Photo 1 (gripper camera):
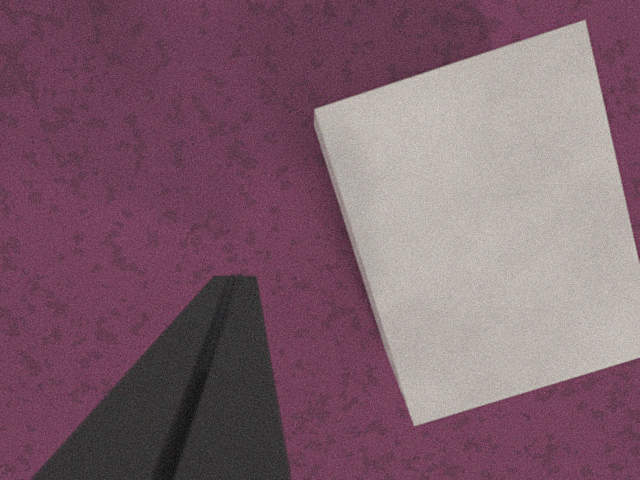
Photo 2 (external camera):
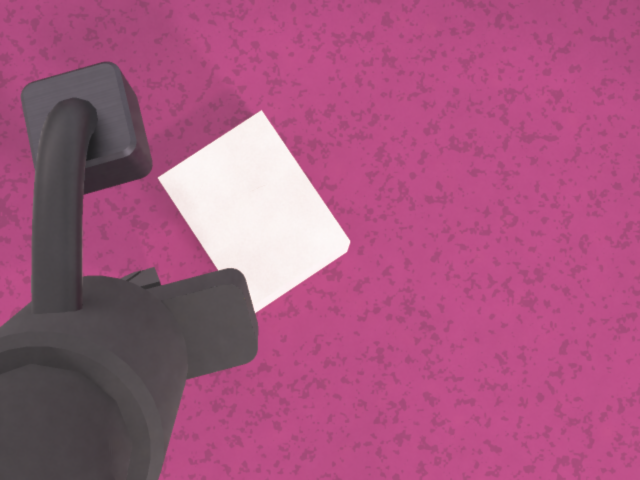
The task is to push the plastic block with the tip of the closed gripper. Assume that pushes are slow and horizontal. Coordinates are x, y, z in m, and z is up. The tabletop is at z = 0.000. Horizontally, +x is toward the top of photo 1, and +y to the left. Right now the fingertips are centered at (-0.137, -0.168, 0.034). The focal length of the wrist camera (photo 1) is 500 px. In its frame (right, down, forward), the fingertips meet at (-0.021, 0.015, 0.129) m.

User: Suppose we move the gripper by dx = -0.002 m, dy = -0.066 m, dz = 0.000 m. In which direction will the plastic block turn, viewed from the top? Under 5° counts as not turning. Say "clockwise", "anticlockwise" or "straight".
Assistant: anticlockwise

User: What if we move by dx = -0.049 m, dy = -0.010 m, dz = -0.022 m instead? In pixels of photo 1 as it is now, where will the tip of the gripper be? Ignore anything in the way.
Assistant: (284, 431)

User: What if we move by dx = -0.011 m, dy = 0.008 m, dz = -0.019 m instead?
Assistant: (221, 319)
